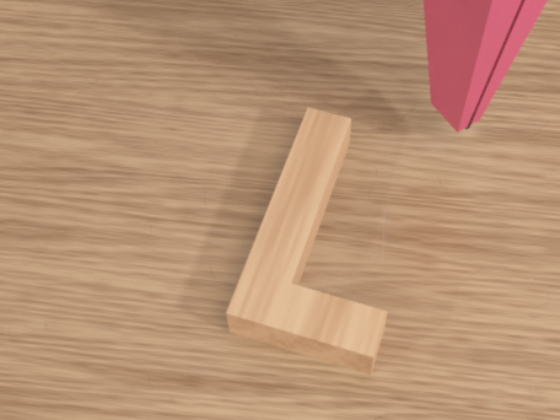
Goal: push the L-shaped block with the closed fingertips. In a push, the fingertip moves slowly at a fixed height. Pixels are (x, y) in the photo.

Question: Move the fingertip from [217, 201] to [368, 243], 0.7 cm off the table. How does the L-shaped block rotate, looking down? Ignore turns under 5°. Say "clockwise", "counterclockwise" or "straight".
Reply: clockwise
